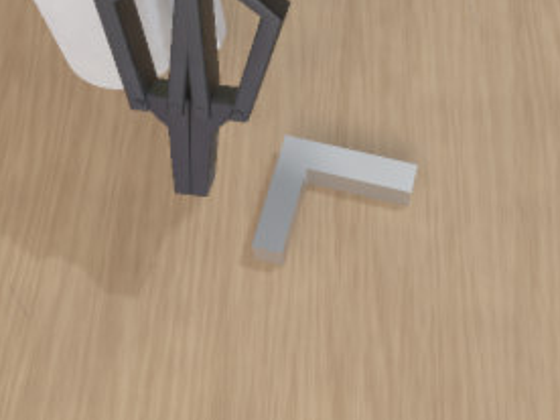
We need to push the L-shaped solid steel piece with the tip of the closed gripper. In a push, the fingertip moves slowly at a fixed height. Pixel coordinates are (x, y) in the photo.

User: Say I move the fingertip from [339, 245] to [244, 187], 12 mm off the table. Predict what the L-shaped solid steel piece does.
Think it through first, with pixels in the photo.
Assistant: In the photo, it goes mostly left.
The center of mass is at [320, 187].
The push's line passes below the center of mass.
Pushing left, below the center of mass, turns it clockwise.
Answer: It slides, and turns clockwise by about 35° (seen from above).
